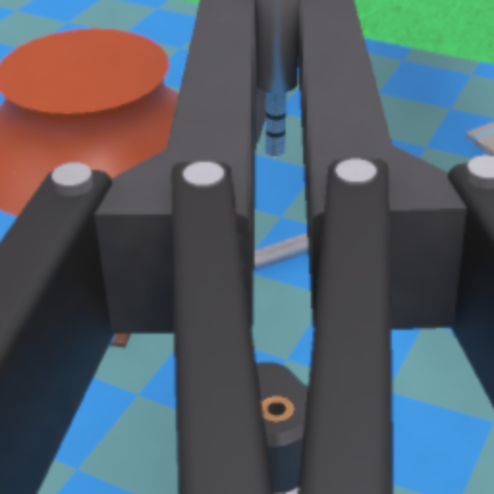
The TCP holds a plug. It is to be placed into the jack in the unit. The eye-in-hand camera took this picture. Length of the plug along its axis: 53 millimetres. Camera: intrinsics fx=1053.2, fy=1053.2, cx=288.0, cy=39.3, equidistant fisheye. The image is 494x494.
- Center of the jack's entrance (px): (276, 408)
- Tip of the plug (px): (275, 152)
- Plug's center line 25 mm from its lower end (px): (277, 23)
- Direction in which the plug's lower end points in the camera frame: [-0.02, 0.89, 0.46]
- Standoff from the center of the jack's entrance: 72.7 mm
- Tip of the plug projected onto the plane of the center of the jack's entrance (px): (277, 432)
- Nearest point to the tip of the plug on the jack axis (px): (273, 130)

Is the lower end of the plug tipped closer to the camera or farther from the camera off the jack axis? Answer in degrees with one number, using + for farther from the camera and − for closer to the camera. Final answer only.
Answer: 0

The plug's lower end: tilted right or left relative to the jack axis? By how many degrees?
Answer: Left, 1°

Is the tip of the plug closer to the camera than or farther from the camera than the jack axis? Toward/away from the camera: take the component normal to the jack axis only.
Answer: Closer
